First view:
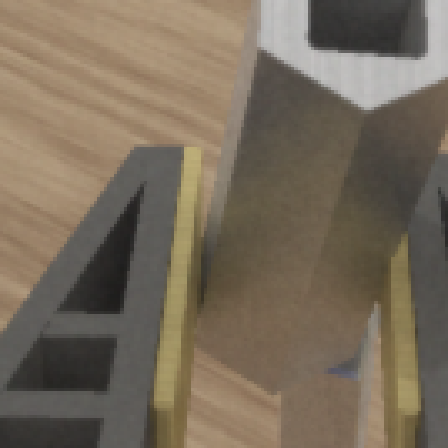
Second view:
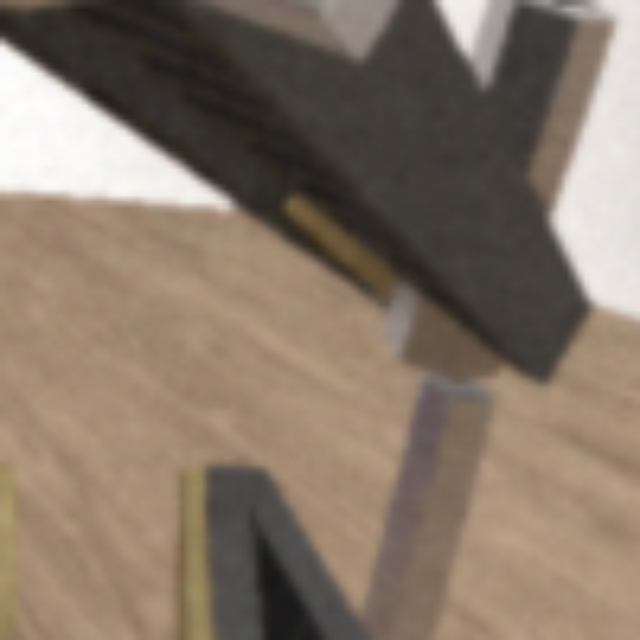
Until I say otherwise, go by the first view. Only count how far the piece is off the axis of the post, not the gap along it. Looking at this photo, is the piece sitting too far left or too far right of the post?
It's sitting too far left.

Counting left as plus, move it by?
-4 mm

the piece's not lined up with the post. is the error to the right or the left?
to the left

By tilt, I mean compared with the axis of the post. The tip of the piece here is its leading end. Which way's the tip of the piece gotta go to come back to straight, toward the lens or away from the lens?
Toward

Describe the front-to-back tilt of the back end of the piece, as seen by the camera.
Leaning toward the camera

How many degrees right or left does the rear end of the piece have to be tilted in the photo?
7° left.

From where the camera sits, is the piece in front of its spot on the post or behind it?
behind

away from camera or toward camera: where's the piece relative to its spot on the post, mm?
away from camera, 1 mm

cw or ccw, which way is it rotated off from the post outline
ccw

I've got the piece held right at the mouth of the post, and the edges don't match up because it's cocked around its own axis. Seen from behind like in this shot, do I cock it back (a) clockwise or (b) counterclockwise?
a
